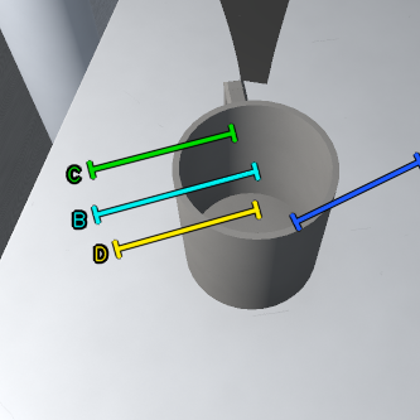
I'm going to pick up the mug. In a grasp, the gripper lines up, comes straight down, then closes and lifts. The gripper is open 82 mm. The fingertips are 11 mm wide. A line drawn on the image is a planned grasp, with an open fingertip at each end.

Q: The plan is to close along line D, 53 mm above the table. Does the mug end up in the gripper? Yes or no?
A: Yes
